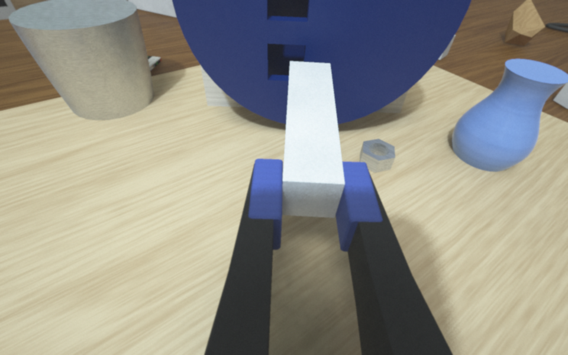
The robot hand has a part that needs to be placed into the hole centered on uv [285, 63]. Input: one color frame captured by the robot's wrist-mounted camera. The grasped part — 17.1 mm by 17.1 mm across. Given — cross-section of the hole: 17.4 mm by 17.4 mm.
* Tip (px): (308, 80)
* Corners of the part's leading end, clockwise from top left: (290, 61), (330, 63), (324, 98), (288, 96)
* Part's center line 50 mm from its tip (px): (309, 161)
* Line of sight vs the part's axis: 31°
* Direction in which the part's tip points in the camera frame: [0.04, -0.76, 0.64]
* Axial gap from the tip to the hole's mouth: 13.1 mm
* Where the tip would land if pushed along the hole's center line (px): (306, 68)
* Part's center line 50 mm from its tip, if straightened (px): (315, 152)
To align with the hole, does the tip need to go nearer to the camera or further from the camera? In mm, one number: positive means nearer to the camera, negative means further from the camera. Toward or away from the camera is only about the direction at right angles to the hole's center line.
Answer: 2.9
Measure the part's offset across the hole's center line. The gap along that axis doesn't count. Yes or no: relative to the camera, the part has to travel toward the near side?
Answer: Yes
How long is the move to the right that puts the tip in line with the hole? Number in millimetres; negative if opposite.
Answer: -9.9
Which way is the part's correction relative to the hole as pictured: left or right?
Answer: Left
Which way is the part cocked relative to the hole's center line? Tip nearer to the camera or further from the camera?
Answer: Nearer
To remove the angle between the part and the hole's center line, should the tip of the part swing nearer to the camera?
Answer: No
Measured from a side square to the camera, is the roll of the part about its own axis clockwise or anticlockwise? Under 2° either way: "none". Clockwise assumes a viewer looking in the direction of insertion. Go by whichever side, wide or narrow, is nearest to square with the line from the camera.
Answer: Clockwise
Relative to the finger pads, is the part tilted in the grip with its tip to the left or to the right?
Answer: Right
